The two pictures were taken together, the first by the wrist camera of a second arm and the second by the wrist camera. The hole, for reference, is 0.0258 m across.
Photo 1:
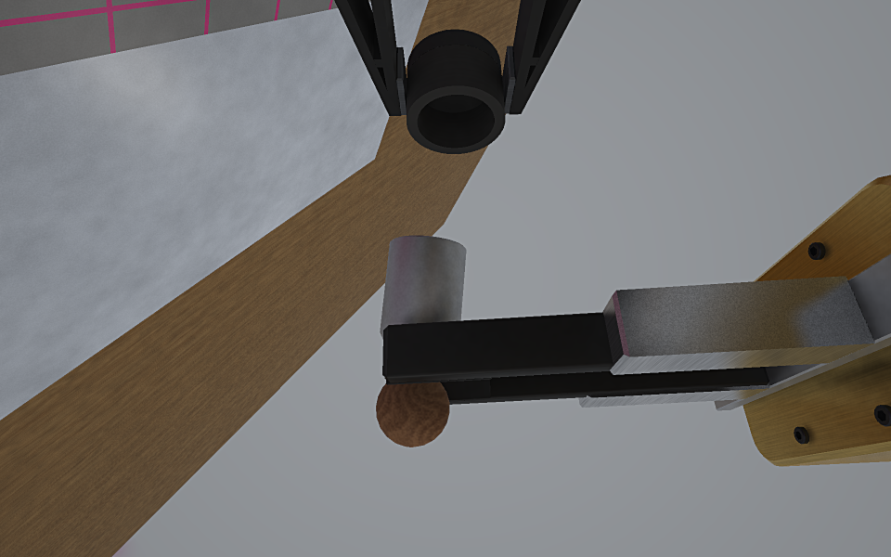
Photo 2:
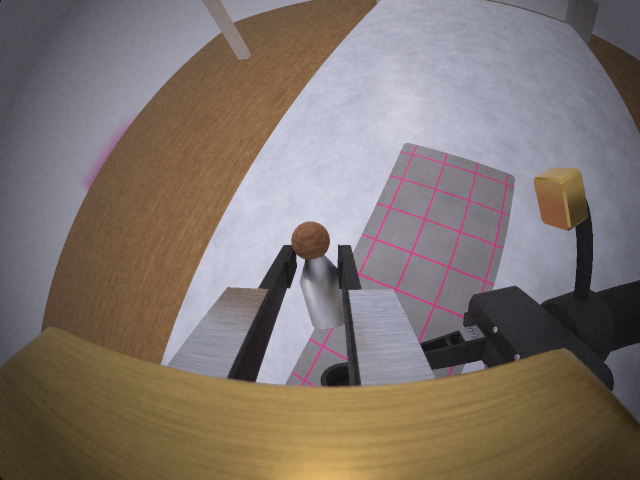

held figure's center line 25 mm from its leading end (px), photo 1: (420, 325)
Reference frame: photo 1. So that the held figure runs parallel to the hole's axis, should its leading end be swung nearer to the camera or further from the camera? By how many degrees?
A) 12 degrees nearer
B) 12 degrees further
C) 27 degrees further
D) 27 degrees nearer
B
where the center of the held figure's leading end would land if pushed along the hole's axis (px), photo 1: (427, 139)
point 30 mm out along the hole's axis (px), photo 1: (458, 200)
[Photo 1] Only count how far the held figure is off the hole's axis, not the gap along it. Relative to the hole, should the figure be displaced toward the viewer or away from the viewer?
Toward the viewer
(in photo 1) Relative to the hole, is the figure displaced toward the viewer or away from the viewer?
Away from the viewer
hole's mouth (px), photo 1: (455, 123)
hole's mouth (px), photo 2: (345, 378)
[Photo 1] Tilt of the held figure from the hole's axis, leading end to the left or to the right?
right
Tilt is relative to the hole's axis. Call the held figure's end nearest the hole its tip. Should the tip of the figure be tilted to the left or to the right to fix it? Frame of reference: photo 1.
The tip should be tilted to the left.
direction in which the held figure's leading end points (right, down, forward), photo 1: [0.08, -0.98, 0.20]
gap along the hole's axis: 41.6 mm
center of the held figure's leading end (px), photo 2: (331, 319)
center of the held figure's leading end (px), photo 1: (428, 246)
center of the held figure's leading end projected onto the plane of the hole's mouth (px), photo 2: (334, 368)
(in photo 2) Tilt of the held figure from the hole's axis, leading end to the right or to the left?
right
